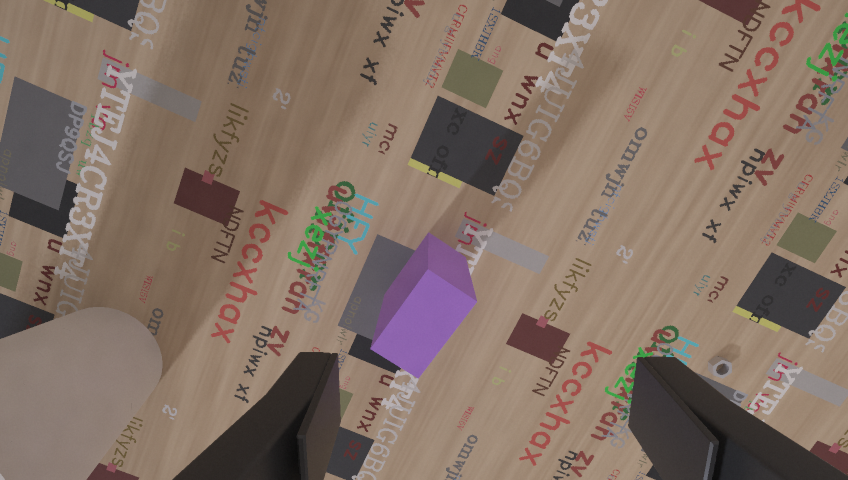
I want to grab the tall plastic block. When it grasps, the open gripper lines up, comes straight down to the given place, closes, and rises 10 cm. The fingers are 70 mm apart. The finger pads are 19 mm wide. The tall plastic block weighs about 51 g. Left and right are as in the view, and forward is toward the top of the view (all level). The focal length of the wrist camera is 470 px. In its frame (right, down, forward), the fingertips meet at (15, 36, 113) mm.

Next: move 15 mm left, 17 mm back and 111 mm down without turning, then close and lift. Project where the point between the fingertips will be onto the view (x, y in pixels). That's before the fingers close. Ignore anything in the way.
(425, 293)

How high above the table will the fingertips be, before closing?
19 mm

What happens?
It's held firmly, and lifts cleanly.

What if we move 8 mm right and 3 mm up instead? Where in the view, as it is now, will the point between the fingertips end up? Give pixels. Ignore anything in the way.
(521, 396)

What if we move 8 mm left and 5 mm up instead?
(454, 402)

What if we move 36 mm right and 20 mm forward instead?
(647, 311)

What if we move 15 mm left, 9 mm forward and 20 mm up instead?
(422, 404)
